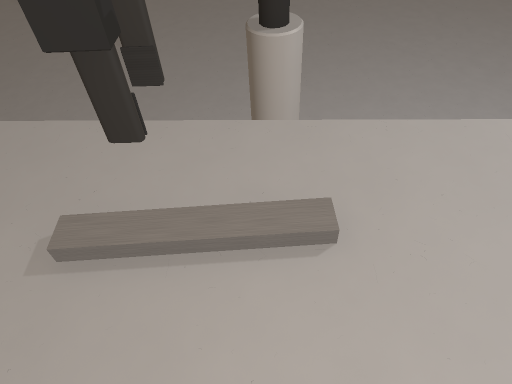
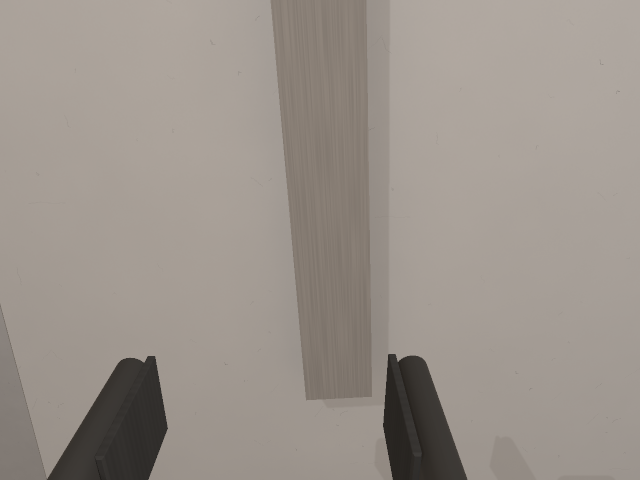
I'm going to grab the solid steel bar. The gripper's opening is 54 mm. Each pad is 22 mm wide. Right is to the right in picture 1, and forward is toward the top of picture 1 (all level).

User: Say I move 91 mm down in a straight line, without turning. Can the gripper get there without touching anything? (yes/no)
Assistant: yes
